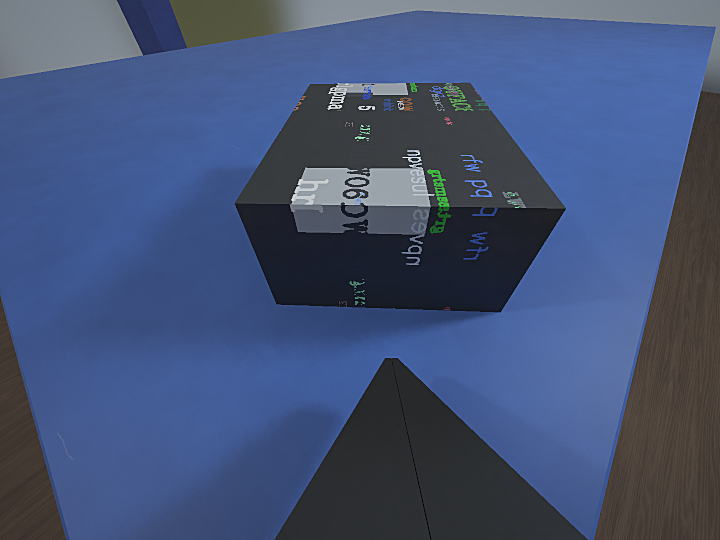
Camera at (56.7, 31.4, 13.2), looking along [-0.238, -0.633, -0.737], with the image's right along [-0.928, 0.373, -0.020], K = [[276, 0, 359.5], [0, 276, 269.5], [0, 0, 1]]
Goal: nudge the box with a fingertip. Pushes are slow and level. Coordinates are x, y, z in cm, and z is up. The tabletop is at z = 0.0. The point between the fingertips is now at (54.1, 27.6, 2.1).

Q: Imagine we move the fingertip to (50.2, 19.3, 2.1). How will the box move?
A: It slides along with almost no turn.

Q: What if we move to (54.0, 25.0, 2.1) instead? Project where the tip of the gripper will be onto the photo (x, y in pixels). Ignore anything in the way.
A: (367, 322)

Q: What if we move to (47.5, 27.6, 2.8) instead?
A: (524, 310)

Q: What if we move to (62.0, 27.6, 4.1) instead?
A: (145, 447)

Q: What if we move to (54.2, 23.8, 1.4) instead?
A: (355, 311)
